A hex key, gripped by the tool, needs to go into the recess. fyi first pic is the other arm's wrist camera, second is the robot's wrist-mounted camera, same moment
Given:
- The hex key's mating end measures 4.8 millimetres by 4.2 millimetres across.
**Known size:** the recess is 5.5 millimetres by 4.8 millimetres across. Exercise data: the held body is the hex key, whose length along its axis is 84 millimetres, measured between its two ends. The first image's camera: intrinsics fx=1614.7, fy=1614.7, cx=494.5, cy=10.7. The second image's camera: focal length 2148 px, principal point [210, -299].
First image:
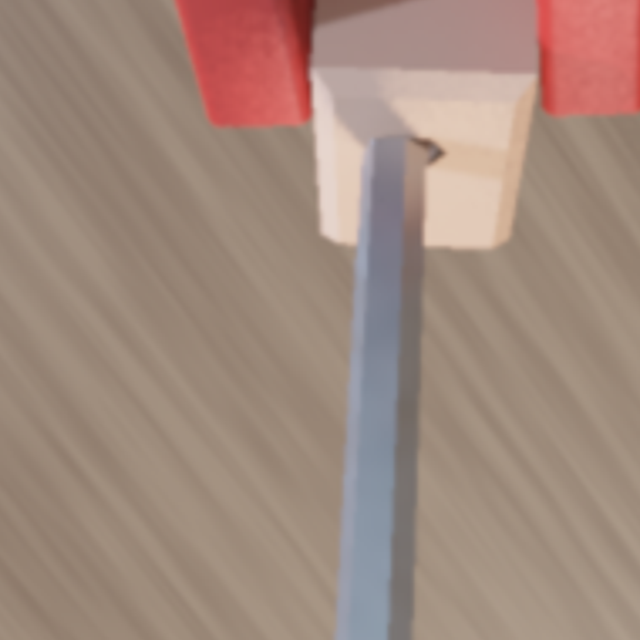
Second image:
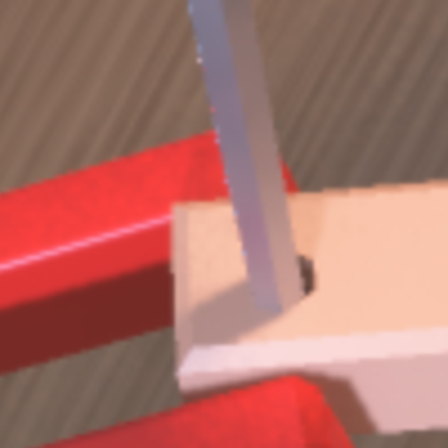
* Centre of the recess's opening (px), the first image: [410, 152]
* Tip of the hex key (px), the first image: [394, 148]
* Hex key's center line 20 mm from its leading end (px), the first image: [383, 418]
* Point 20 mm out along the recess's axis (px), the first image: [400, 422]
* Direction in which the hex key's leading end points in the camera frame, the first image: [0.00, -0.84, 0.54]
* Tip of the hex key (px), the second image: [276, 290]
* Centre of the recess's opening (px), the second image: [286, 277]
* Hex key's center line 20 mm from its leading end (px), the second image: [252, 167]
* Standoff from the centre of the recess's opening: 0.2 mm
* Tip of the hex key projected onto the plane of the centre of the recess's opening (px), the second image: [276, 291]
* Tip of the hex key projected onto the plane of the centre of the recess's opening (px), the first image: [394, 146]

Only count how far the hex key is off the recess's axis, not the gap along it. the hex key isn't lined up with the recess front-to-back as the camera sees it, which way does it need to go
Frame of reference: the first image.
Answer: back, away from the camera

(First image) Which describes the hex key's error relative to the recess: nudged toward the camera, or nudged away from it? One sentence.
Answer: It's nudged toward the camera.

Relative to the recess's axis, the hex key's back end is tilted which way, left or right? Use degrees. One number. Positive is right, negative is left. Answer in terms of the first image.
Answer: 0.1

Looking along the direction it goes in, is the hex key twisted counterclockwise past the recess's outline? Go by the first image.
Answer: Yes.

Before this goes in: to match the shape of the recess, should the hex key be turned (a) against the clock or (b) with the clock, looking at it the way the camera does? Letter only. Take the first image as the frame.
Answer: b

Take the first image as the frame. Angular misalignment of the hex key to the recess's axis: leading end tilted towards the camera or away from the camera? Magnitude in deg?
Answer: 1.3° away

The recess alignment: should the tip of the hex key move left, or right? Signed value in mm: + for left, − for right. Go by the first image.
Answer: -1.2

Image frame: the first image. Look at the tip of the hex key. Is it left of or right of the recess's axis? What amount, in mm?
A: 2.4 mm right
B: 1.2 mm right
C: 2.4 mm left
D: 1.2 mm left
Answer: D

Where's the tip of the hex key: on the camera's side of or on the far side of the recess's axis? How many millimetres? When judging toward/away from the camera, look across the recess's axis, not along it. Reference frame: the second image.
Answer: 1.1 mm to the camera's side

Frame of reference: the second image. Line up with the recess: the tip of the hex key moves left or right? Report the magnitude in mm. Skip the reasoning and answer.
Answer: 0.9 mm right

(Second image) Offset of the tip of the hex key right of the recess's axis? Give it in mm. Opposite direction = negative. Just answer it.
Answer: -0.9
